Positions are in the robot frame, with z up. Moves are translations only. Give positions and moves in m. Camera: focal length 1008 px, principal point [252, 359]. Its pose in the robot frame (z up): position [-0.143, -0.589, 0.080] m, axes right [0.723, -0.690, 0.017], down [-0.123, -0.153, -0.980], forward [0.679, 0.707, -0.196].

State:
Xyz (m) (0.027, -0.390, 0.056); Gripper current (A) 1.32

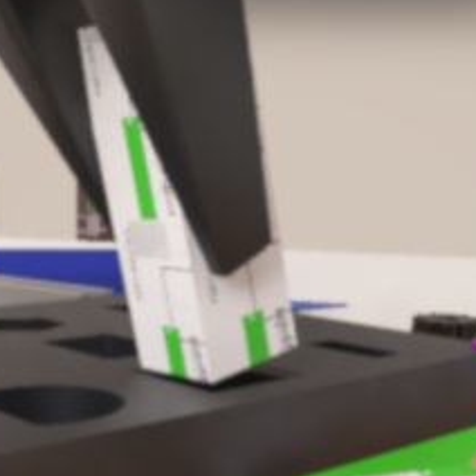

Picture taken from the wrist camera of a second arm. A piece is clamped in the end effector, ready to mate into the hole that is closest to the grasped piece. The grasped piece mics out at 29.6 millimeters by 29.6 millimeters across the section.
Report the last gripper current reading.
1.32 A

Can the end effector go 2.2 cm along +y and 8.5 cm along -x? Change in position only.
(-0.085, 0.022, 0.000)
